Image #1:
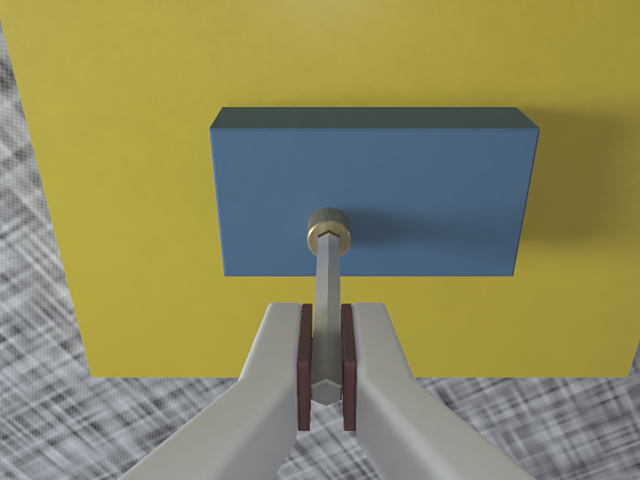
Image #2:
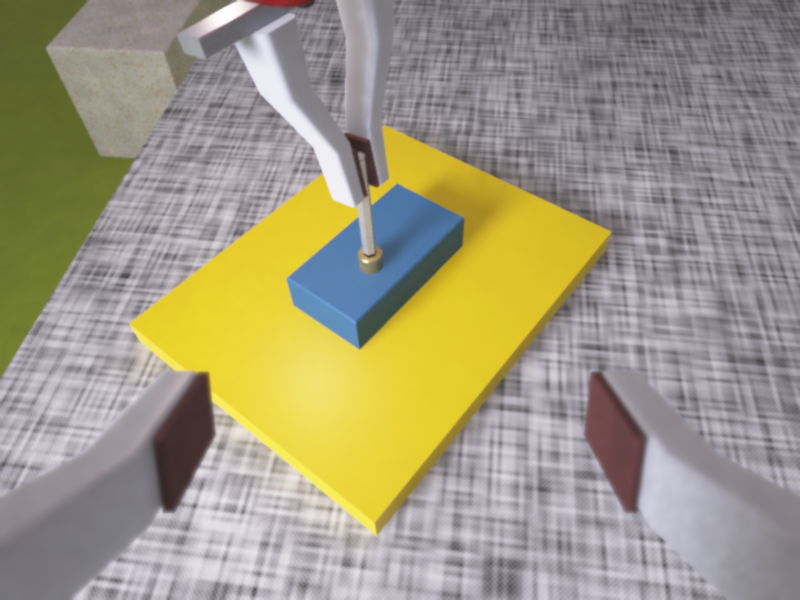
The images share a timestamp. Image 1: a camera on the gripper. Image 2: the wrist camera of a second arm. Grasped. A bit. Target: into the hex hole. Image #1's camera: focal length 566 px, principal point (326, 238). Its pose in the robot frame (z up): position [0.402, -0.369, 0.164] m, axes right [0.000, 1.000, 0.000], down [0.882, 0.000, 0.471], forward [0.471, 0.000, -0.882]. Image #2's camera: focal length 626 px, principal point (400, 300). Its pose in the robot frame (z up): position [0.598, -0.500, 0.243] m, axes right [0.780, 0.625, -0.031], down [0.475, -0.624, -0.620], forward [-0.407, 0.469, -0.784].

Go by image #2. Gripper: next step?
It's lined up and straight, so slide it straight in.
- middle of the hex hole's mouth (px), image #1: (329, 241)
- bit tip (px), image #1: (328, 242)
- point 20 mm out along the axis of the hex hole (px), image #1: (329, 285)
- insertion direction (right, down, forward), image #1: [0.00, -0.47, 0.88]
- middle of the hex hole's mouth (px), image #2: (370, 252)
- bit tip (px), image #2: (369, 250)
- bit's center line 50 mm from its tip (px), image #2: (359, 159)
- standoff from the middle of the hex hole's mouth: 1.2 mm
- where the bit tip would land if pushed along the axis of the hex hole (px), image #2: (369, 252)
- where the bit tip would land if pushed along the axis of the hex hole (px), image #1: (328, 240)
